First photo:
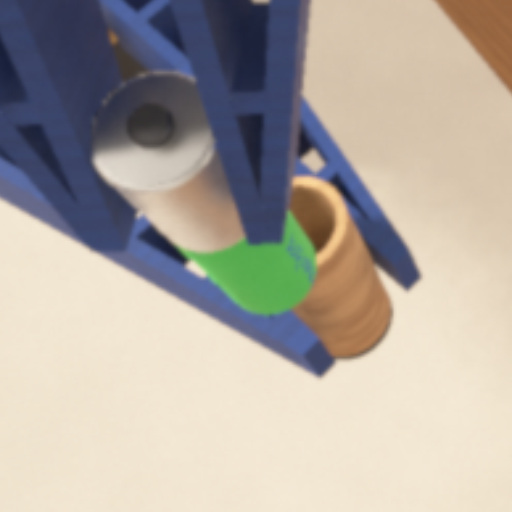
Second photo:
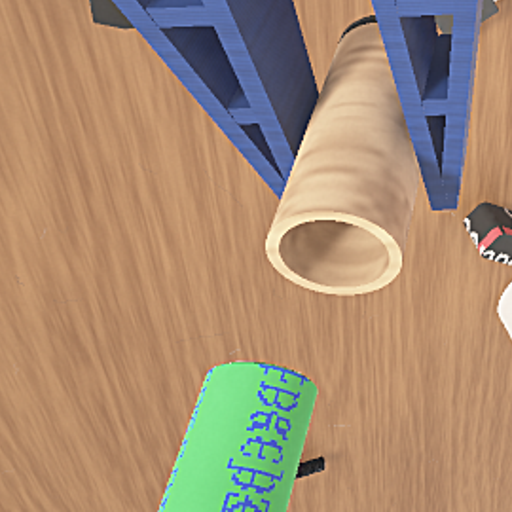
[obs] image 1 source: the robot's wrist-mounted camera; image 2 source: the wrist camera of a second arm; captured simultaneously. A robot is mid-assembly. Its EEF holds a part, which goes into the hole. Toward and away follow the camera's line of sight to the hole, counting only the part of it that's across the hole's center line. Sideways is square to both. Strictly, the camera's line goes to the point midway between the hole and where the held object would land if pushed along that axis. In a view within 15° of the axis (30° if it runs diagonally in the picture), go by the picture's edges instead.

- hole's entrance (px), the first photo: [293, 224]
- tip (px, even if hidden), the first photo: [271, 269]
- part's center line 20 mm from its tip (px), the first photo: [228, 218]
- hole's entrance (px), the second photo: [334, 255]
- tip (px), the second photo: [264, 380]
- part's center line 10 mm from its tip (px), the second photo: [230, 490]
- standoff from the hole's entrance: 9.2 mm
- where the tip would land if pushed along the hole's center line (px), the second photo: [289, 301]
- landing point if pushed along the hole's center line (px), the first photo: [292, 299]

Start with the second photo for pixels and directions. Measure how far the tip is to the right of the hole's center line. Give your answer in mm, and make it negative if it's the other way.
-3.0

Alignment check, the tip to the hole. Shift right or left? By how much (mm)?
right, 3.0 mm

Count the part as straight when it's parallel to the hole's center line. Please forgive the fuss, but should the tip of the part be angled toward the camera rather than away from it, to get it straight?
No

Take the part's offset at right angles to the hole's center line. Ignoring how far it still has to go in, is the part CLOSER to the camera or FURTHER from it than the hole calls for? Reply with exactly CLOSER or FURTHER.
FURTHER

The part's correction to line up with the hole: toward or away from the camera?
Toward
